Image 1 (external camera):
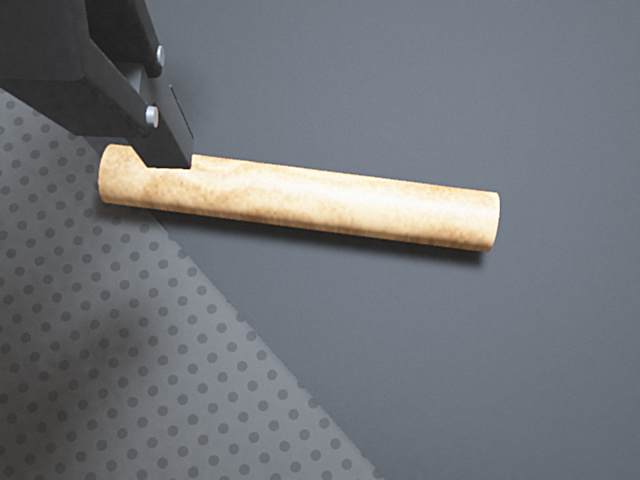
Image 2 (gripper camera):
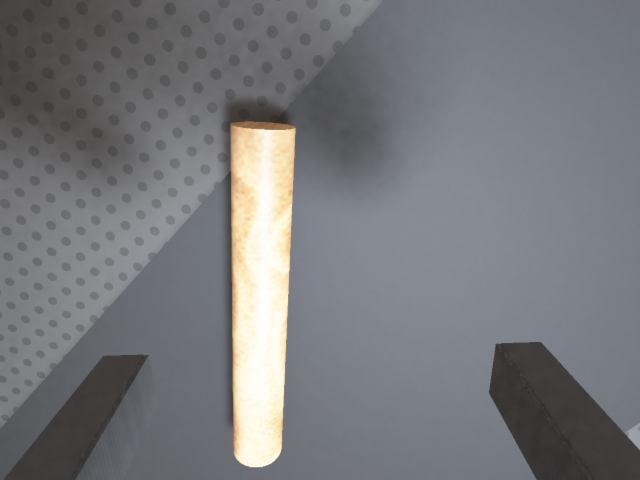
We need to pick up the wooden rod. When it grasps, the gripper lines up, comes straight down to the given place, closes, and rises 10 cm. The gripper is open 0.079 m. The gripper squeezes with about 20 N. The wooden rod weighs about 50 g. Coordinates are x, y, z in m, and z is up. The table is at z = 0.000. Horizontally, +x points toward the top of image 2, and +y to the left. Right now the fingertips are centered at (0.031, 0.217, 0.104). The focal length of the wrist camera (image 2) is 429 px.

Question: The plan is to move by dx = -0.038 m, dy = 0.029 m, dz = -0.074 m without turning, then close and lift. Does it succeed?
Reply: No
